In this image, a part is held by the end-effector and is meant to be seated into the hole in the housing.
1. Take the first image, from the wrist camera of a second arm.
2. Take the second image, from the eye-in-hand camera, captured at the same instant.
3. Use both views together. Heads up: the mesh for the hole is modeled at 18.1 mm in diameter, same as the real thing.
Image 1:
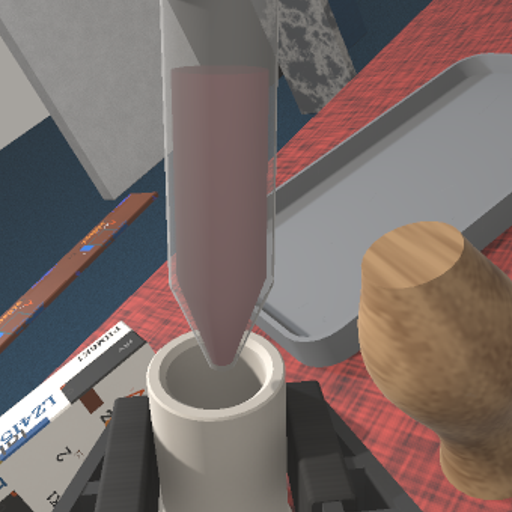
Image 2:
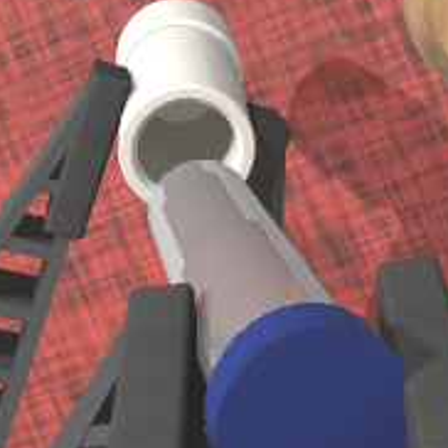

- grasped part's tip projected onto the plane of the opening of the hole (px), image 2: [185, 175]
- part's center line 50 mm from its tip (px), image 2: [240, 285]
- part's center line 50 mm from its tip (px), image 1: [220, 65]
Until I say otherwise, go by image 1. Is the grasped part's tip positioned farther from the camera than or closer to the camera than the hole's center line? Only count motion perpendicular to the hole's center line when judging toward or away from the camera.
closer
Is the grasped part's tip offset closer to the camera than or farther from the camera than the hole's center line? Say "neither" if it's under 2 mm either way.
closer
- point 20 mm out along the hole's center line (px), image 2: [193, 196]
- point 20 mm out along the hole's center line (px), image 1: [209, 273]
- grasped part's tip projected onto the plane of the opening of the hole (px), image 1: [223, 385]
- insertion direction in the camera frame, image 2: [-0.17, -0.21, 0.96]
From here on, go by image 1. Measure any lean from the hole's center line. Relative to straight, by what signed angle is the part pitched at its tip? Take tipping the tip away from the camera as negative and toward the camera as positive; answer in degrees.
+9°
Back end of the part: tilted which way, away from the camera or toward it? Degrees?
Away from the camera, 9°
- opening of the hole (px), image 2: [188, 151]
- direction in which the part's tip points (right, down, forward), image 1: [0.00, 0.96, 0.28]
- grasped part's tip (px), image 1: [222, 364]
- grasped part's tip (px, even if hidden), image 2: [187, 185]
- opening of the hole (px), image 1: [215, 368]
